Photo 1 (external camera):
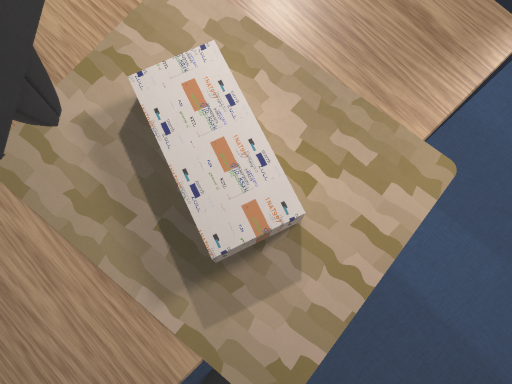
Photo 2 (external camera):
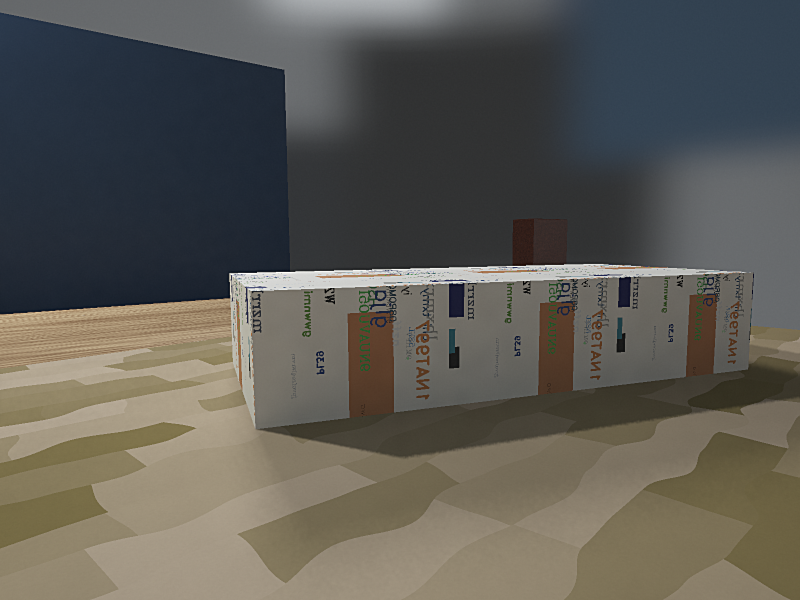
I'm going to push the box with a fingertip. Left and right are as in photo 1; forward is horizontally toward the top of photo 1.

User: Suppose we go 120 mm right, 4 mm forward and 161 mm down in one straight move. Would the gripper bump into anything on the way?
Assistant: Yes.
